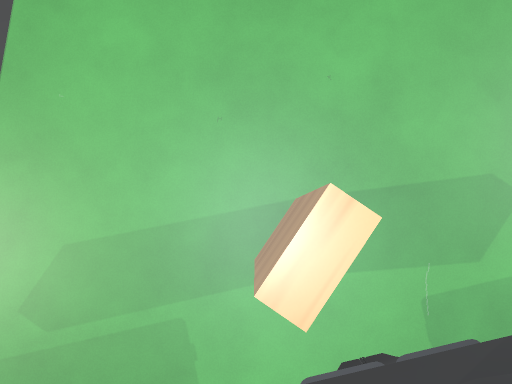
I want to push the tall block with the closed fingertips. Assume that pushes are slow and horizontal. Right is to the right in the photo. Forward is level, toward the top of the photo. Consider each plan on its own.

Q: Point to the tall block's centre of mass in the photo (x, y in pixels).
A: (299, 244)

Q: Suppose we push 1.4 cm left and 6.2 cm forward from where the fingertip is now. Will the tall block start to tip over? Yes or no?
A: Yes

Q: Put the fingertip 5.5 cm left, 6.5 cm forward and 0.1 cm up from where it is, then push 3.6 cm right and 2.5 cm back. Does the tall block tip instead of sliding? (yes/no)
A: yes
